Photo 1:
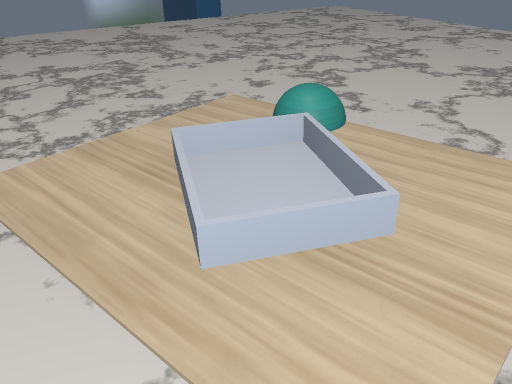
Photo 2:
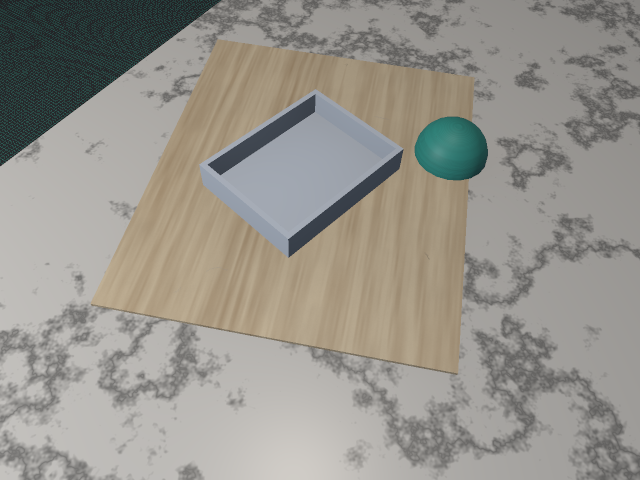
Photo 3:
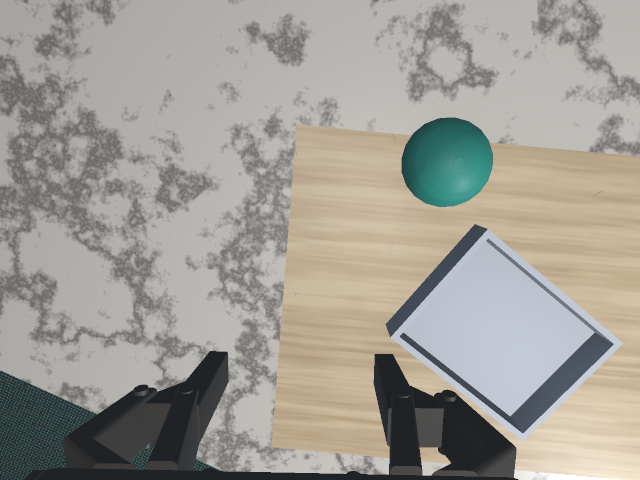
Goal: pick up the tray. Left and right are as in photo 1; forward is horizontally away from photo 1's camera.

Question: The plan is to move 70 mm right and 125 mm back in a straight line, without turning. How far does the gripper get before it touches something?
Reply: All the way
